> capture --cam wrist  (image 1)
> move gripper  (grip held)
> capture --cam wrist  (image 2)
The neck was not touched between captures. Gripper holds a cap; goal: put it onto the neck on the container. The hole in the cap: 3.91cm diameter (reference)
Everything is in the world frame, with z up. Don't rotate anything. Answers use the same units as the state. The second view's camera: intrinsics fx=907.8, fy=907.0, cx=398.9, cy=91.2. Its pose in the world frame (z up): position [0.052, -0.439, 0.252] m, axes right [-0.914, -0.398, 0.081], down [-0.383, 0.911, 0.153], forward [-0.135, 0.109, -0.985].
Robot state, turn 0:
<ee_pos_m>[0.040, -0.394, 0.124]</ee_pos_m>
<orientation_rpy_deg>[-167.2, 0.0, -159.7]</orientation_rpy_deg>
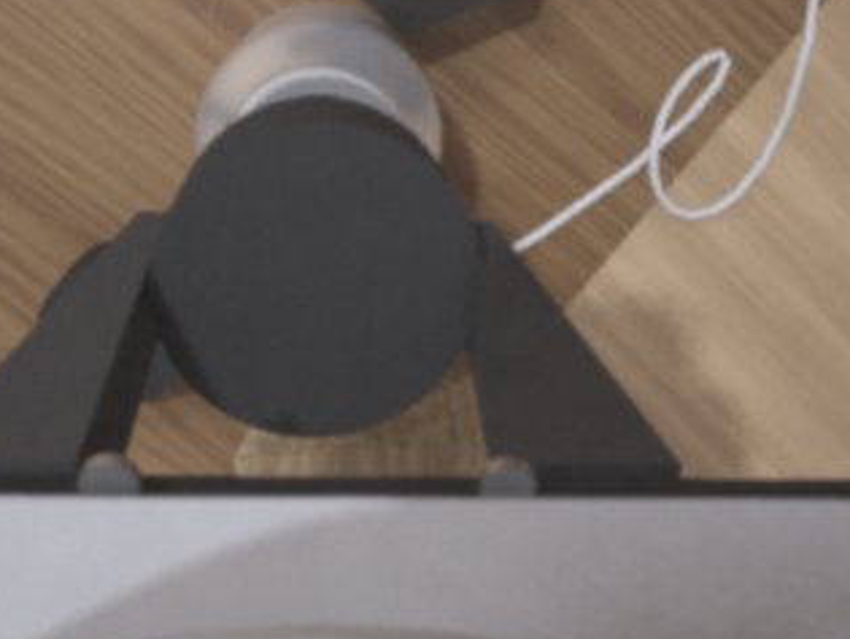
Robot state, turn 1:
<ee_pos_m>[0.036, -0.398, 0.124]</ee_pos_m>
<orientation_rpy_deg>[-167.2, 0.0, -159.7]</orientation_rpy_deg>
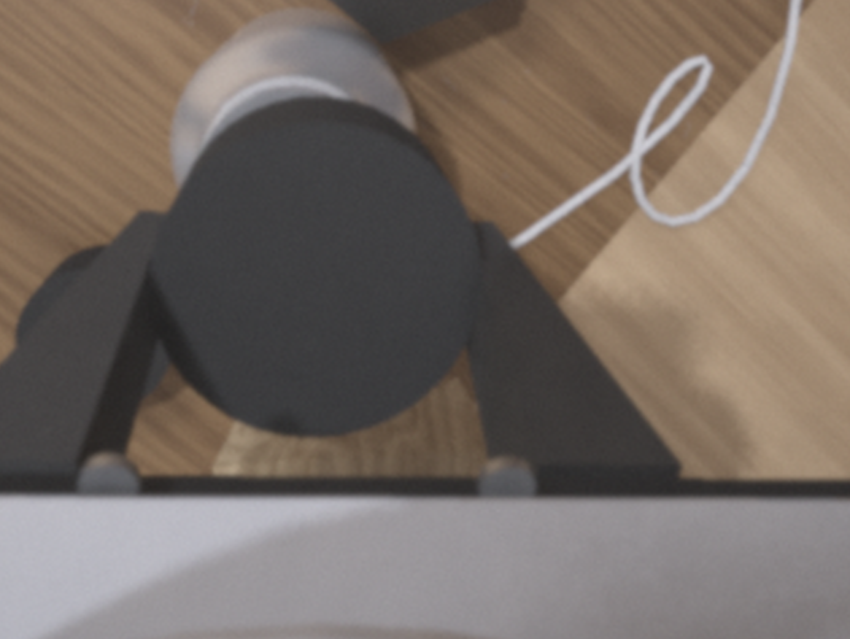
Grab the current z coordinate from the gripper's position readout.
0.124 m

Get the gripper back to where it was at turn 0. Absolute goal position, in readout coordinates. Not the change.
[0.040, -0.394, 0.124]

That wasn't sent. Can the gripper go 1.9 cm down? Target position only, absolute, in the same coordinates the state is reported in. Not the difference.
[0.036, -0.398, 0.105]
